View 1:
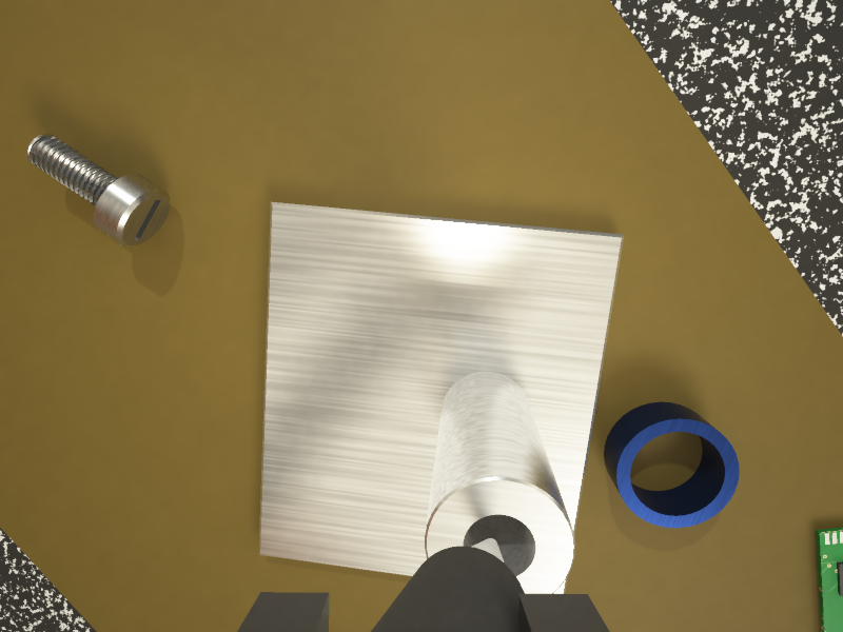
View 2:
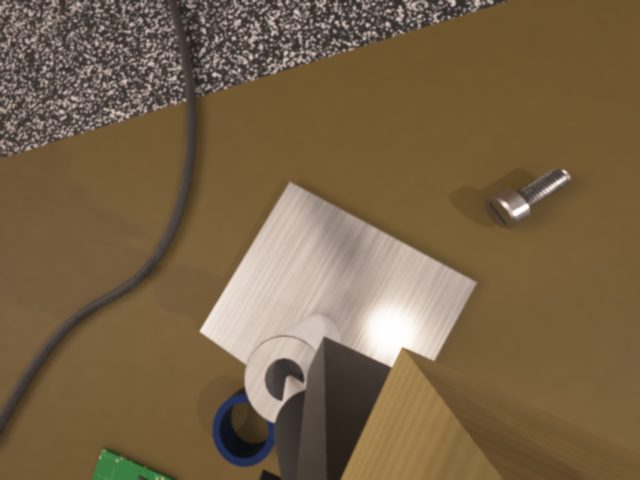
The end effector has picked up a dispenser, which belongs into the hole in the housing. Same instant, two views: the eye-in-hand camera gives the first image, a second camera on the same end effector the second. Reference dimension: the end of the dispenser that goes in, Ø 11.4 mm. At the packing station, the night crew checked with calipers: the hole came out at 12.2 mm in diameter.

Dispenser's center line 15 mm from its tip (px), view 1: (479, 575)
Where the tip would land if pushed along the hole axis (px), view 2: (291, 377)
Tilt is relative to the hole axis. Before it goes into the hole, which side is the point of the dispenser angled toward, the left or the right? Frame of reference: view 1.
It's angled toward the right.
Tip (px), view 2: (289, 379)
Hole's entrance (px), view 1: (499, 547)
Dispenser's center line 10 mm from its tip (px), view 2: (295, 392)
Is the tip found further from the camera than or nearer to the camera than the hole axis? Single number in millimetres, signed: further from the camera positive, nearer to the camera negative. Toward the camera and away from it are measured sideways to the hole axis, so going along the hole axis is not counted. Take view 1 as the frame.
-1.8
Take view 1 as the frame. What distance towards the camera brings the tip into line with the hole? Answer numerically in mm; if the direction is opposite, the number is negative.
-1.8
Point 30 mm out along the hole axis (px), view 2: (244, 430)
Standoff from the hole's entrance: 2.0 mm
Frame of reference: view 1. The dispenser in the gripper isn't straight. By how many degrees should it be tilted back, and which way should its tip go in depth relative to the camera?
21°, tip toward the camera
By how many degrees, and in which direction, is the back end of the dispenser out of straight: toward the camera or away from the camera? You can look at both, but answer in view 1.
21°, toward the camera
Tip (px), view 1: (490, 545)
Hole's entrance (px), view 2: (284, 379)
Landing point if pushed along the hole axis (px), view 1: (490, 537)
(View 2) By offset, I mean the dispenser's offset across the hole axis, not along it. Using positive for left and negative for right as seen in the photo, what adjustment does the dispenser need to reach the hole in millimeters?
+2.2 mm
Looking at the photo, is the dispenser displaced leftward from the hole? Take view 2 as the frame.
No
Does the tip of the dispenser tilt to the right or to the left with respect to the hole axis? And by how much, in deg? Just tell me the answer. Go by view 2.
22° left
